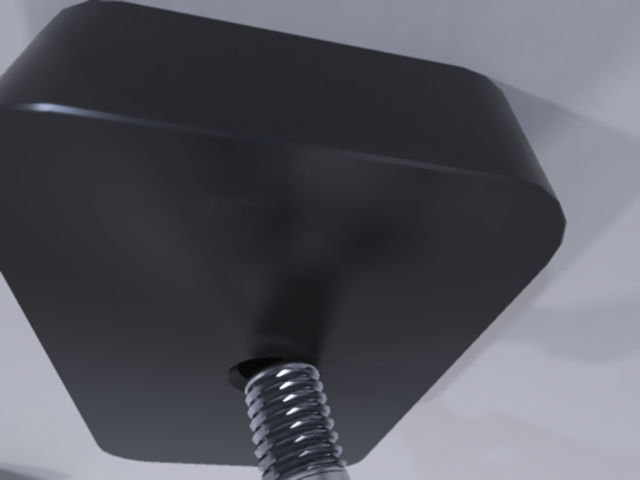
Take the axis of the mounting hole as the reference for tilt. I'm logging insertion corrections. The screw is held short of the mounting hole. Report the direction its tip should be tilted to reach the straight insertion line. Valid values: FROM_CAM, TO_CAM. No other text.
TO_CAM
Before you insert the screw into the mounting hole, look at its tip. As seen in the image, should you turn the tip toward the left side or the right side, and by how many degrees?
The right side, 15 degrees
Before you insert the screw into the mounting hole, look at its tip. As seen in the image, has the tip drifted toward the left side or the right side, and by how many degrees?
The left side, 15 degrees
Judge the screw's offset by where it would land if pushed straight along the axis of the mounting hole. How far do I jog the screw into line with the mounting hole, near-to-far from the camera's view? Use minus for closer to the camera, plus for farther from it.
+4 mm
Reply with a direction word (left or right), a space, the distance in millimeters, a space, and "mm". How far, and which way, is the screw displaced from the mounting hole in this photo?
right 1 mm
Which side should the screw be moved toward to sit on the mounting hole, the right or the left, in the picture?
left
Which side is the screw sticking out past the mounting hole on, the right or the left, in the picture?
right
